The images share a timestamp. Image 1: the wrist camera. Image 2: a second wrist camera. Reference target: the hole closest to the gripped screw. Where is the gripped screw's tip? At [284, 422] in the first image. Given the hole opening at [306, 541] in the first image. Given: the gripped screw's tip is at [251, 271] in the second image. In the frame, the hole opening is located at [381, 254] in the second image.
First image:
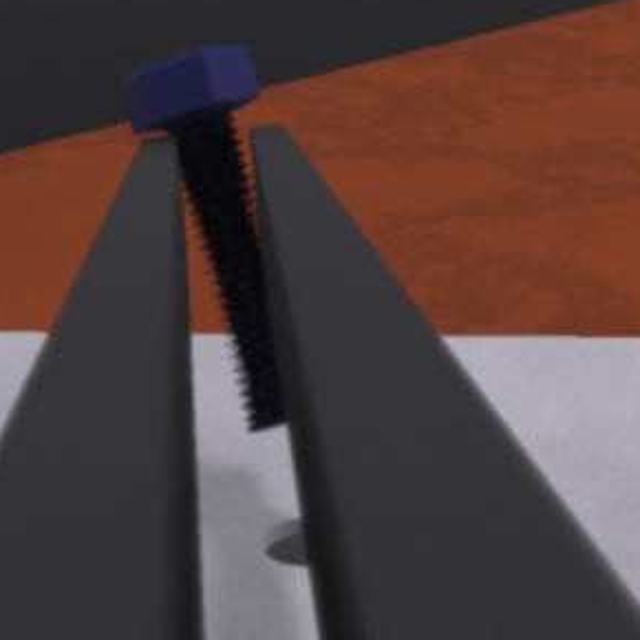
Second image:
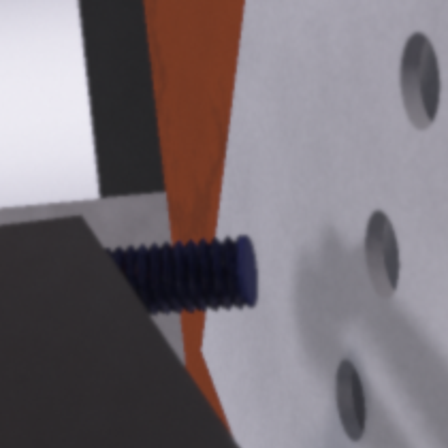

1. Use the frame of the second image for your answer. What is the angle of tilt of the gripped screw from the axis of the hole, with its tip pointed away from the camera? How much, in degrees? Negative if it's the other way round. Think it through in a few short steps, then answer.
If it were straight, the gripped screw would be seen about 74° from end-on
It's seen about 100° from end-on
Its tail end leans 100 - 74 = 26° away from the camera, so its tip points towards the camera
Final answer: -26
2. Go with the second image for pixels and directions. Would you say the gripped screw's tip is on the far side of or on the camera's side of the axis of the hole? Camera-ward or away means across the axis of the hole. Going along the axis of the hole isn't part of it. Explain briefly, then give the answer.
The second image: tip at [251, 271], hole at [381, 254]
The first image: tip at [284, 422], hole at [306, 541]
Let g be the gap along the axis, d the offset away from the second image's camera, and s the offset downward in the second image
s ≈ 0.5 mm
In the second image it looks 12.6 mm out along the axis: 0.94 g + 0.34 d = 12.6
In the first image it looks -1.9 mm across the axis (right is positive): -0.57 d - 0.82 s = -1.9
Solving: g = 12.5 mm, d = 2.6 mm
Final answer: Far side
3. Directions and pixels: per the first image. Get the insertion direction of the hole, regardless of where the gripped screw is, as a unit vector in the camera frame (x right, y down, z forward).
[0.03, 0.98, 0.22]
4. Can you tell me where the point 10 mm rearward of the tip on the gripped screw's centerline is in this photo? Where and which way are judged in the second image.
[155, 279]
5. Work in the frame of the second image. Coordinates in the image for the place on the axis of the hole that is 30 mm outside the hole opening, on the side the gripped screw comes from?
[85, 281]
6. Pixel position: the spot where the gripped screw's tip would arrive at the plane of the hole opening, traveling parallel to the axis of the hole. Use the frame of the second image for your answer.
[373, 260]
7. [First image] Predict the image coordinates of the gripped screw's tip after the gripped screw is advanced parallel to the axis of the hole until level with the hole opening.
[288, 532]
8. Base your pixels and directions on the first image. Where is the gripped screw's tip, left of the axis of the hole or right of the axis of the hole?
Left
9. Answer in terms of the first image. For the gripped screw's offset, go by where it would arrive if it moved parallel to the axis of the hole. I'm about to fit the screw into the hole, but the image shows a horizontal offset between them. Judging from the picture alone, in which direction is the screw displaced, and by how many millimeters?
Left, 1.9 mm.
